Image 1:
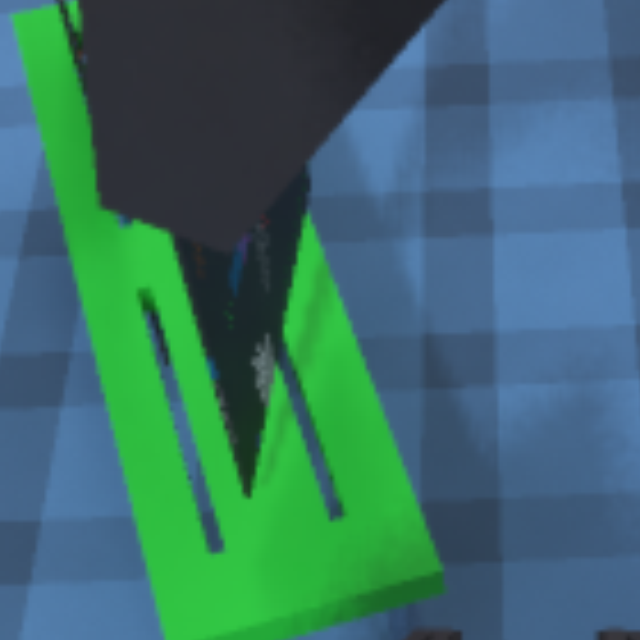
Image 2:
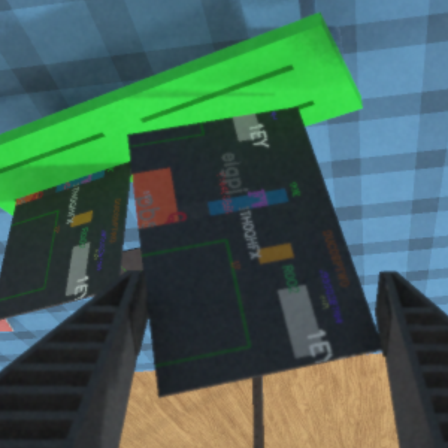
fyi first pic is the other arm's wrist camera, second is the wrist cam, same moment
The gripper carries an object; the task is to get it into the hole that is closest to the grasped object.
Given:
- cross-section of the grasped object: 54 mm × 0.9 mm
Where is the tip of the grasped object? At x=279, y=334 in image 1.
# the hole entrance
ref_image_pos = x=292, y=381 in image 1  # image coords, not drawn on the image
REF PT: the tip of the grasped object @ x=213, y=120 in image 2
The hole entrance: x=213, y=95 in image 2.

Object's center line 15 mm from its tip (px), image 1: x=267, y=276
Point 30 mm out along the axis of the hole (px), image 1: x=260, y=235
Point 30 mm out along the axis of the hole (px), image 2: x=211, y=169
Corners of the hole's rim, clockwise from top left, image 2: x=139, y=118, x=291, y=64, x=294, y=69, x=143, y=123
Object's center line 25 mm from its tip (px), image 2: x=227, y=180
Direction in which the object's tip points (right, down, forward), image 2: [-0.21, -0.78, 0.59]
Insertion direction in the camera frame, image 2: [-0.03, -0.84, 0.54]
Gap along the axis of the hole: 11 mm
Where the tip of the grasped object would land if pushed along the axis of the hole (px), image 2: x=214, y=95
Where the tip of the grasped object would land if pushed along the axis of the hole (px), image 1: x=290, y=383
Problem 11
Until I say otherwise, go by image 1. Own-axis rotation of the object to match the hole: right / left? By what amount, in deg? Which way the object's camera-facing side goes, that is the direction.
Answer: 24° right
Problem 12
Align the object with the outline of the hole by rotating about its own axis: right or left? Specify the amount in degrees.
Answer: 24° right
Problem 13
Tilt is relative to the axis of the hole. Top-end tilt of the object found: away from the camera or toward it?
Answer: The top end is tilted 12° toward the camera.
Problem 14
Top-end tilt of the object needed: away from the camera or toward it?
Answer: The top end needs tilting 12° away from the camera.
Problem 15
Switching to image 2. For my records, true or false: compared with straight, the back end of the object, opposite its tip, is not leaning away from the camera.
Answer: True
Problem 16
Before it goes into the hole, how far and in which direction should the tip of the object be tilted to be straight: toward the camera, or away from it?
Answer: 5° toward the camera
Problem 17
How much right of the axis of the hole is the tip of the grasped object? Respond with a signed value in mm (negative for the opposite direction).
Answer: 0
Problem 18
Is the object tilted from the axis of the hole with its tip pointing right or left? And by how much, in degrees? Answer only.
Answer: 10° left
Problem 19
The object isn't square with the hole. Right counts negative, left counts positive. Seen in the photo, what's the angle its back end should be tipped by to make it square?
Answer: 10°
